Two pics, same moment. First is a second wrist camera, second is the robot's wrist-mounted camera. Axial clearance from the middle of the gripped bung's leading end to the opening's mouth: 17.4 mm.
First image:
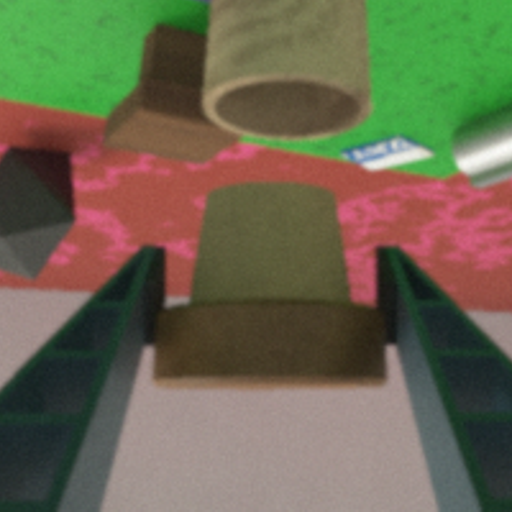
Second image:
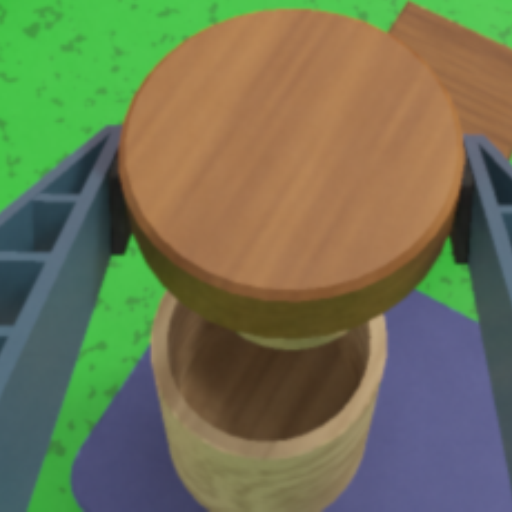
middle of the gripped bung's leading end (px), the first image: (271, 197)
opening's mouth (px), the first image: (287, 110)
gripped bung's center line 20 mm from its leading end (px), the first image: (270, 300)
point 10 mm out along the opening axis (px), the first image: (286, 155)
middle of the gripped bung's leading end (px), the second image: (292, 262)
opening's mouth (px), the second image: (269, 337)
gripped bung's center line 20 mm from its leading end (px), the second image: (292, 195)
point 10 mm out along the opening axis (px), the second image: (269, 314)
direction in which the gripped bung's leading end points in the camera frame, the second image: [-0.04, 0.64, 0.77]
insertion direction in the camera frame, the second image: [-0.06, 0.59, 0.80]
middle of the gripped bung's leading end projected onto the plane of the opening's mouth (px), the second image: (290, 305)
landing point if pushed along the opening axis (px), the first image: (273, 119)
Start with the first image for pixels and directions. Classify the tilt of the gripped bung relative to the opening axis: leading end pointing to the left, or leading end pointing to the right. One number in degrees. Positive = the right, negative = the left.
-1
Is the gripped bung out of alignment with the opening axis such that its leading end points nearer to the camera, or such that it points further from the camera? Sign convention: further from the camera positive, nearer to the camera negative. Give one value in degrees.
-3
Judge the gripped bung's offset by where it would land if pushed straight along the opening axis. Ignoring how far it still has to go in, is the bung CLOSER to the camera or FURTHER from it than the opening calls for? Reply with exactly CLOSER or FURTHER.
FURTHER
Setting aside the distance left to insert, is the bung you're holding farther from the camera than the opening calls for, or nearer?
Farther
